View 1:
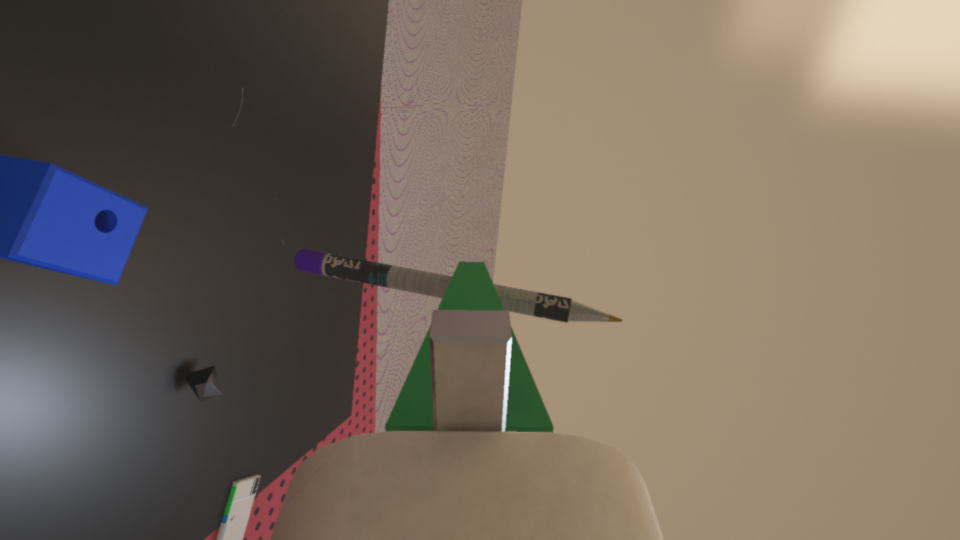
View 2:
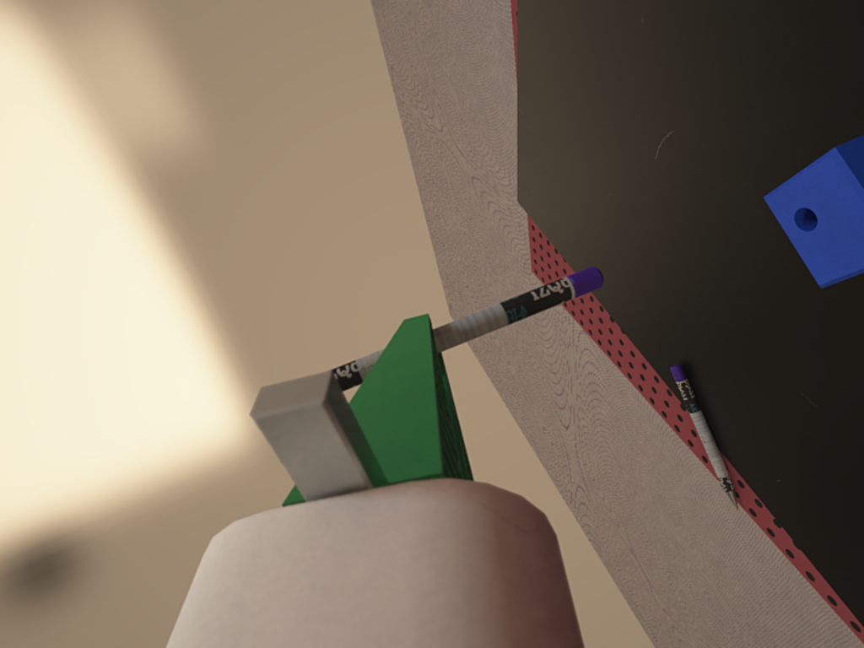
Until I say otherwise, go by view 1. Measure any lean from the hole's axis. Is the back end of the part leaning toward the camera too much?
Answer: No
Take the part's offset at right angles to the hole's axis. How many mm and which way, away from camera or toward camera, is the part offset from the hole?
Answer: 10.5 mm away from the camera.
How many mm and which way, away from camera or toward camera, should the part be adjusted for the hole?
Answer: 10.5 mm toward the camera.
